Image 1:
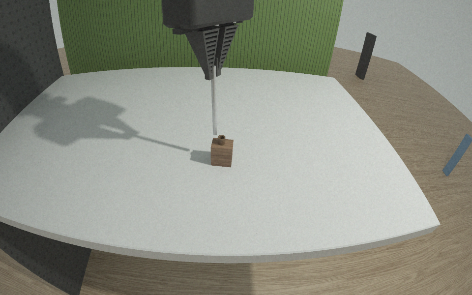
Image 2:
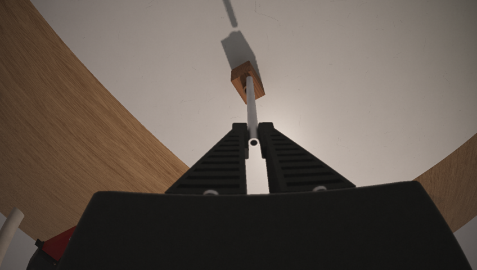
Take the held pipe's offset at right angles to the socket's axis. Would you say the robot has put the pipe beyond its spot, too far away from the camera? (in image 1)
Yes
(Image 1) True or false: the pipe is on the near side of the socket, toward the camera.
False
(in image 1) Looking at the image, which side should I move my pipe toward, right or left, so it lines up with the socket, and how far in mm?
Right, 9.7 mm
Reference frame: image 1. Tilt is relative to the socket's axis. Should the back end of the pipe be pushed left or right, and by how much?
Right, 2°
